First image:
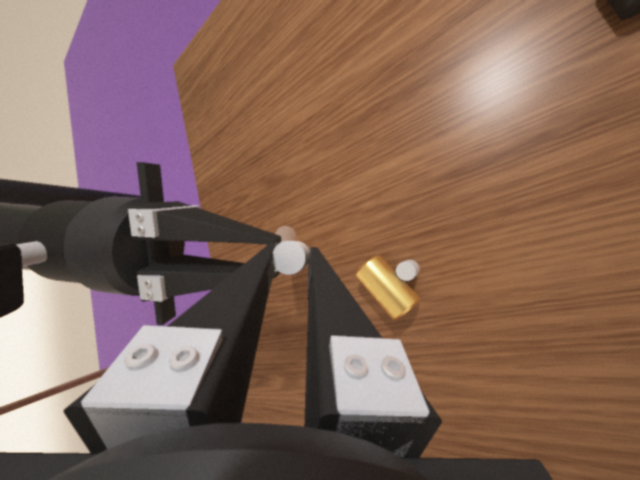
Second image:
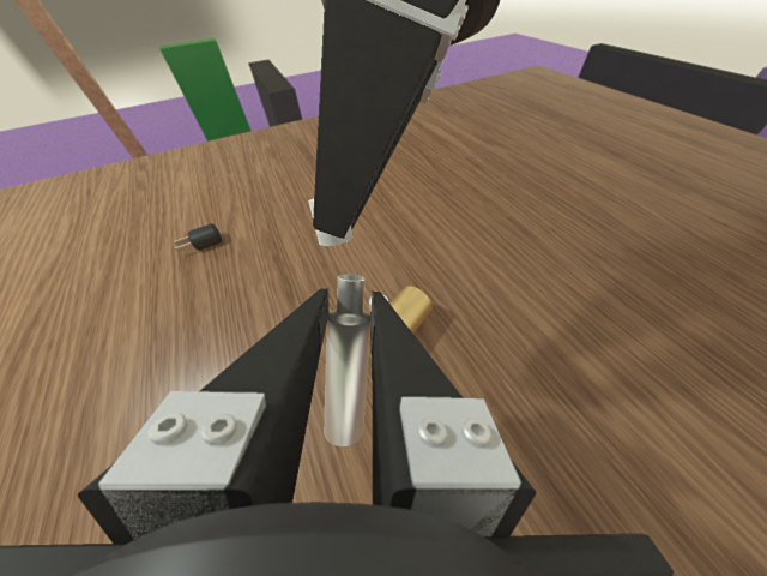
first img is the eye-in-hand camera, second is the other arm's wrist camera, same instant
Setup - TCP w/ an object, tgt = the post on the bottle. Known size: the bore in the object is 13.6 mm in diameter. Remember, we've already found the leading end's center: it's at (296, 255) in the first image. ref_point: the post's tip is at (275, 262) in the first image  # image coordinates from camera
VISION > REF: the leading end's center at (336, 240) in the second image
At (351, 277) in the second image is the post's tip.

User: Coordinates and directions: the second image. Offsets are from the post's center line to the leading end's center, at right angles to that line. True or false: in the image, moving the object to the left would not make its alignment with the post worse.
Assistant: False
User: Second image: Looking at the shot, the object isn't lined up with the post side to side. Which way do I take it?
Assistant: Right
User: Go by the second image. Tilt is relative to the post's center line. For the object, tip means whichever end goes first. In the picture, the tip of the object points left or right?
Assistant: right
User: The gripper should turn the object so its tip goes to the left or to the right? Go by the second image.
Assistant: So the tip goes to the left.
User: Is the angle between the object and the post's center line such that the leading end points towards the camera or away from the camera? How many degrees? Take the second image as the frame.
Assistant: Away, 9 deg
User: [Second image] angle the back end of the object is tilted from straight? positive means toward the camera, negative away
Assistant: +9°
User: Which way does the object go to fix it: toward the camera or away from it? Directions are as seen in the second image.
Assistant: Toward the camera, 14 mm.
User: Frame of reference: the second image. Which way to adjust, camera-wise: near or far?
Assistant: Near.
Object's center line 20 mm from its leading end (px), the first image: (288, 257)
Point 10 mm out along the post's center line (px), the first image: (273, 267)
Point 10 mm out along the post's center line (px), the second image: (352, 255)
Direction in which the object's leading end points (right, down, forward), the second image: [0.14, 0.89, 0.43]
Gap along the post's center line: 14 mm
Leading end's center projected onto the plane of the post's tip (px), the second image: (335, 269)
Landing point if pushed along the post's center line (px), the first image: (297, 249)
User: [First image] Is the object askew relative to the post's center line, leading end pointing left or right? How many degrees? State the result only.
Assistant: Right, 13 deg
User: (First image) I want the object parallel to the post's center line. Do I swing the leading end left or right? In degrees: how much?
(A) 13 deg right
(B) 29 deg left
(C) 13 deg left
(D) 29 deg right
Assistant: C
